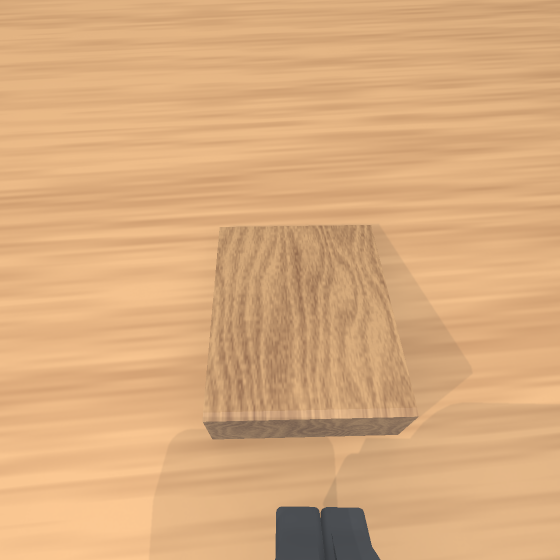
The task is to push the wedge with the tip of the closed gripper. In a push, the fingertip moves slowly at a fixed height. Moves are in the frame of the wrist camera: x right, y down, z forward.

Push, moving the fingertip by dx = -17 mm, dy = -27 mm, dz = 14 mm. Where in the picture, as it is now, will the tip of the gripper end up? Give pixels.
(246, 384)

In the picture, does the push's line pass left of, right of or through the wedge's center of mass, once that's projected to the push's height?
Left of it

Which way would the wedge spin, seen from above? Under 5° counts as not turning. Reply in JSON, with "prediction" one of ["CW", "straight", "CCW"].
{"prediction": "CW"}

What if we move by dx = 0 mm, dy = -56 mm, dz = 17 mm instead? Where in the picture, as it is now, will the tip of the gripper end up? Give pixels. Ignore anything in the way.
(313, 264)

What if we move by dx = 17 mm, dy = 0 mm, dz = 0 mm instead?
(396, 524)

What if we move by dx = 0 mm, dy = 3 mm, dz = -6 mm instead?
(321, 555)

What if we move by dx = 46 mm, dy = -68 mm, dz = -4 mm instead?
(541, 201)

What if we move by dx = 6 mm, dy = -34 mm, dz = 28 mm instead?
(332, 346)

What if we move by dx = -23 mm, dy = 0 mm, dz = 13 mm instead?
(221, 497)

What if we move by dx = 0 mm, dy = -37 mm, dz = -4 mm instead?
(320, 354)
